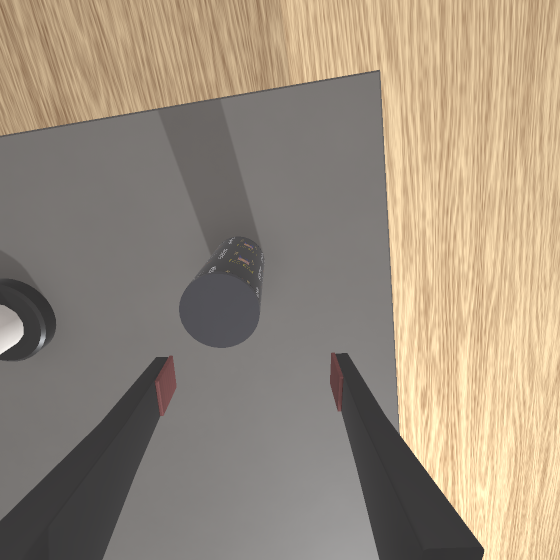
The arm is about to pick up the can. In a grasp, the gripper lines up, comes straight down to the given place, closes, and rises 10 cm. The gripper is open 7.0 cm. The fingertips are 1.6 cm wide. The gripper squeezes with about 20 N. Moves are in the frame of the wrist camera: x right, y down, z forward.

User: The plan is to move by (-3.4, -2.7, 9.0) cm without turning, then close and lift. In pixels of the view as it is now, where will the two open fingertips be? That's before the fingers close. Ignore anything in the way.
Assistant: (169, 299) and (265, 297)

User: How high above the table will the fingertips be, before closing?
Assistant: 10.9 cm

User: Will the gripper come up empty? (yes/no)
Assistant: no

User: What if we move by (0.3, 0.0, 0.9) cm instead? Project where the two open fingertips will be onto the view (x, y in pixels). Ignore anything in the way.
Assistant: (188, 365) and (334, 362)

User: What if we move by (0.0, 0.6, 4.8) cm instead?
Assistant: (201, 358) and (317, 356)

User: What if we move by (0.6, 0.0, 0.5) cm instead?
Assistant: (190, 368) and (341, 365)

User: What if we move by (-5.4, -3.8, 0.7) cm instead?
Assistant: (66, 285) and (215, 282)

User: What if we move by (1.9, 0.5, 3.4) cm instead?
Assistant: (230, 363) and (355, 360)

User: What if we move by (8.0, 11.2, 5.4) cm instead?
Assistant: (332, 527) and (444, 524)

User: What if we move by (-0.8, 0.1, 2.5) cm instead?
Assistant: (175, 359) and (308, 356)

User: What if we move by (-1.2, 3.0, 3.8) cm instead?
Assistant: (175, 405) and (298, 402)
